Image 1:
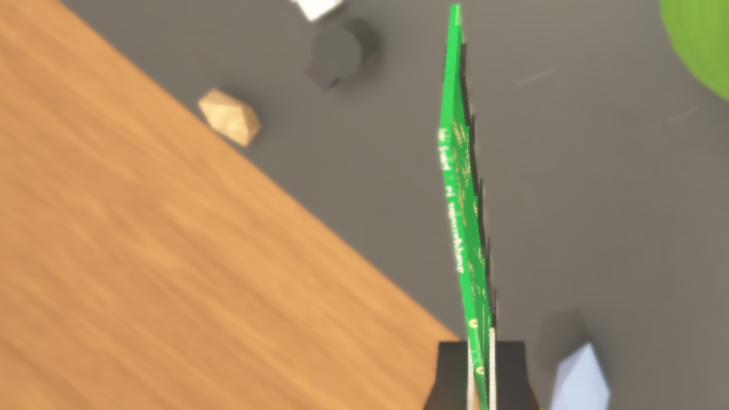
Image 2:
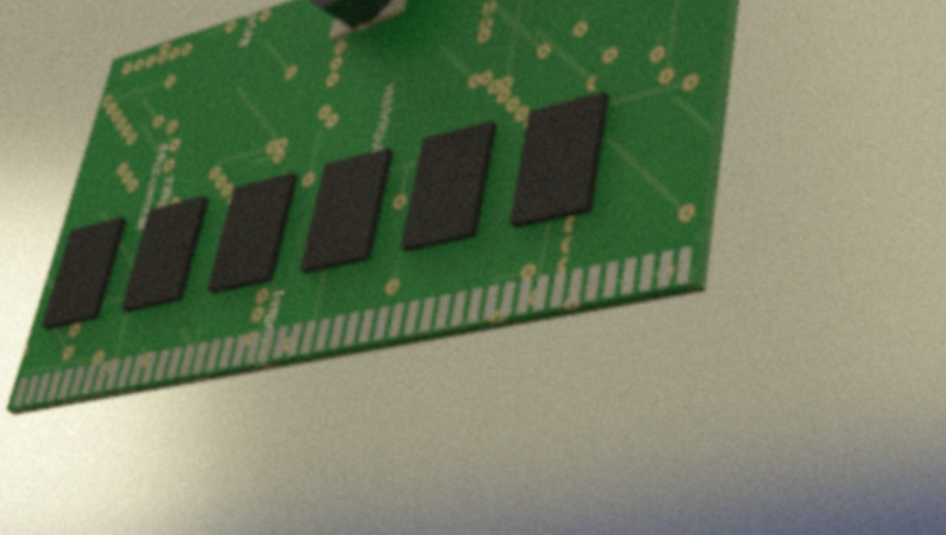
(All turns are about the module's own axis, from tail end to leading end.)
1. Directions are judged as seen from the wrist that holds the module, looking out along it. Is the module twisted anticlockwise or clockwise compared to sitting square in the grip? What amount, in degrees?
anticlockwise, 6°
